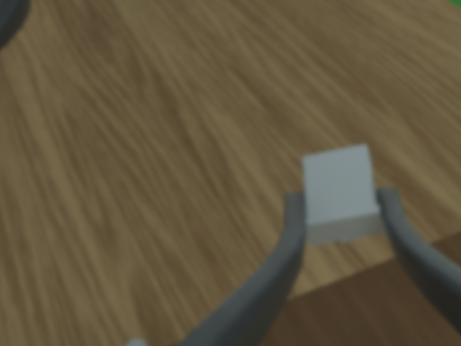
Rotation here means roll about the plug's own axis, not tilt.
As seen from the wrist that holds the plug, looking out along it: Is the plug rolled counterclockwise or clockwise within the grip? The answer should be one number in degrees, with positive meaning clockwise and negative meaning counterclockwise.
-12
